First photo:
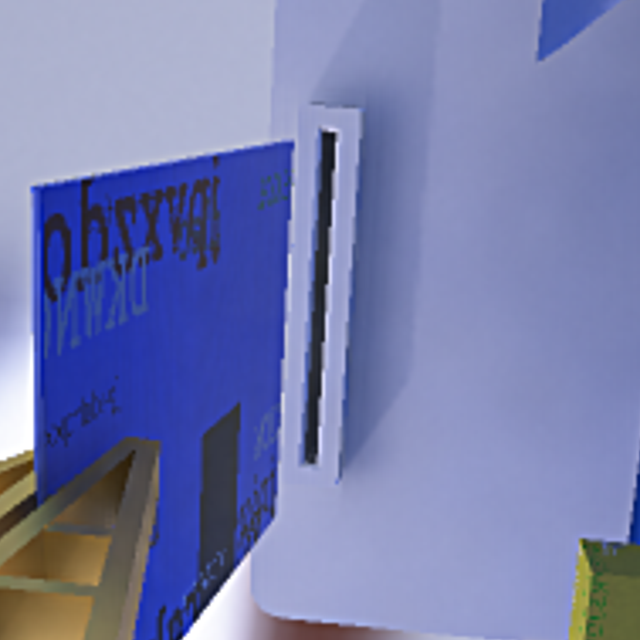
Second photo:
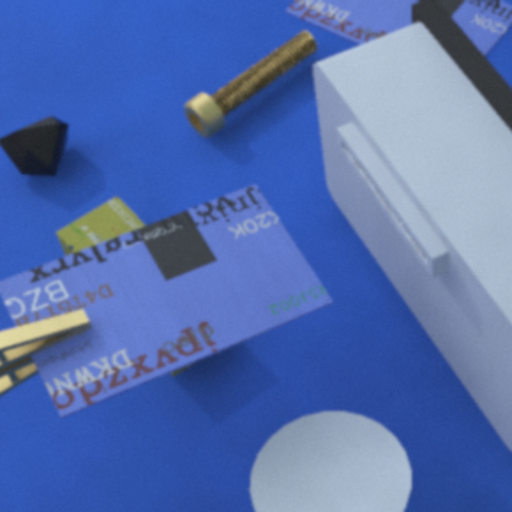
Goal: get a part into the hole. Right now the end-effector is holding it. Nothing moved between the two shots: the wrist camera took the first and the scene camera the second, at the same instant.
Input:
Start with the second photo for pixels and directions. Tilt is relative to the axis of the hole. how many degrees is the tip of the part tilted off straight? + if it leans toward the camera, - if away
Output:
-2°
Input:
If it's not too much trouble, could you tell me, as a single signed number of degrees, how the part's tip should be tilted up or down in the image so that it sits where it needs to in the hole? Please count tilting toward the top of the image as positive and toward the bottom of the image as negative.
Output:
+2°
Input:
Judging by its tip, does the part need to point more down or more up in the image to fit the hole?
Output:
up
